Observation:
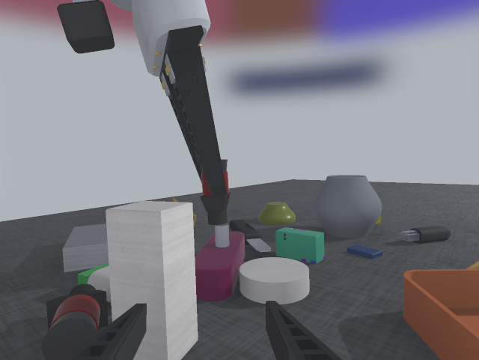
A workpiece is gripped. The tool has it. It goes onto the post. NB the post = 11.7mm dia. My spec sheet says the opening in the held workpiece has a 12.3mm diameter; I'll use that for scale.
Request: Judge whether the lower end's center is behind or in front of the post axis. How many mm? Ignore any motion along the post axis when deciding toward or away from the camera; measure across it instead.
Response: Hard to tell from this view: somewhere between 2 mm in front and 15 mm behind. I'd look again from closer, or from another side.
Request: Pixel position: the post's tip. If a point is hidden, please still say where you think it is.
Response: (221, 224)
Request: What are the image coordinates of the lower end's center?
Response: (217, 223)
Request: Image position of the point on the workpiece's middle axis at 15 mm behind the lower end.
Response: (216, 205)
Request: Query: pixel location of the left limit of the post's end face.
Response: (214, 224)
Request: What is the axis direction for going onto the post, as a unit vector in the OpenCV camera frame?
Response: [0.03, 1.00, 0.07]
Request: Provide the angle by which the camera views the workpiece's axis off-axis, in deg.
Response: 81°
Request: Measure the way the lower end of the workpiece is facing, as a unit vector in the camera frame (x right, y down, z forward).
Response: [0.06, 1.00, 0.02]
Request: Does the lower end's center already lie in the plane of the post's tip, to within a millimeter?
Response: yes
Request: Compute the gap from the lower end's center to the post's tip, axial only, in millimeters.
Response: 1 mm
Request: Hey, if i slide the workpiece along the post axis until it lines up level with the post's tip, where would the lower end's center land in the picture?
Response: (217, 224)
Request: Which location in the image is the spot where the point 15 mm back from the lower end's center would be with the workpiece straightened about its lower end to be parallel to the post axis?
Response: (217, 205)
